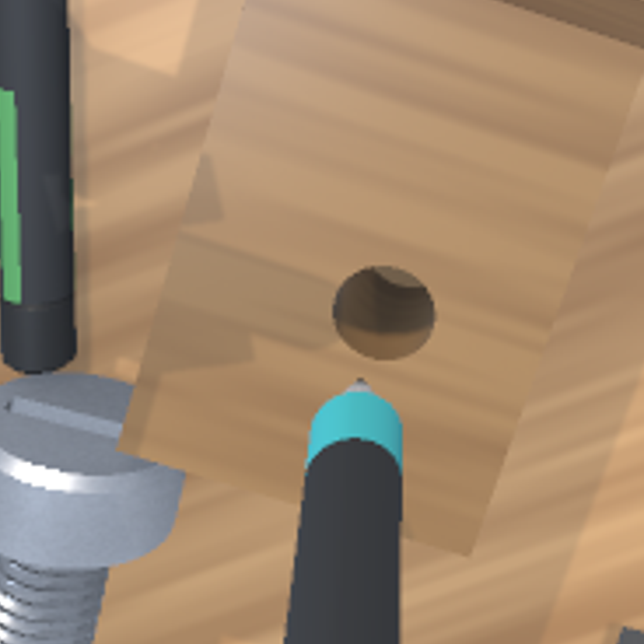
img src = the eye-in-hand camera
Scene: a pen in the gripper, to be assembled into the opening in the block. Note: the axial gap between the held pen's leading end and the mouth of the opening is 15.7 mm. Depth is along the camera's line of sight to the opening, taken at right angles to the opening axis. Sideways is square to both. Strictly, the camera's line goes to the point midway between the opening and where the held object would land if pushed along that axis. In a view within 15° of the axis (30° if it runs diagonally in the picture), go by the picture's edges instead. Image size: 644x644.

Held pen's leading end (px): (360, 382)
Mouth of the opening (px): (384, 313)
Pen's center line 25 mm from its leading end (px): (353, 482)
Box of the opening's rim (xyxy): [333, 265, 435, 360]
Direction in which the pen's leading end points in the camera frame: [-0.14, -0.26, 0.96]
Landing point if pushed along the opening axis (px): (380, 328)
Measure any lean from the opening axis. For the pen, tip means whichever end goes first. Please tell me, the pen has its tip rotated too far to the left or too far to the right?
Too far to the left.
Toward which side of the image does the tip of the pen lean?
Left
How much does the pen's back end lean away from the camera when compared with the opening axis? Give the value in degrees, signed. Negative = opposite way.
-4
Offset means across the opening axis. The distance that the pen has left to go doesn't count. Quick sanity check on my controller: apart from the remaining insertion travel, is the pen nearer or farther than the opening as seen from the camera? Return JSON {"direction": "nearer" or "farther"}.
{"direction": "farther"}
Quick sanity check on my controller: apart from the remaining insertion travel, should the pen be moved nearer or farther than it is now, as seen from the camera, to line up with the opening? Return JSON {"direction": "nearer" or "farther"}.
{"direction": "nearer"}
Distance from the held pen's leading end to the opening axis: 2.1 mm
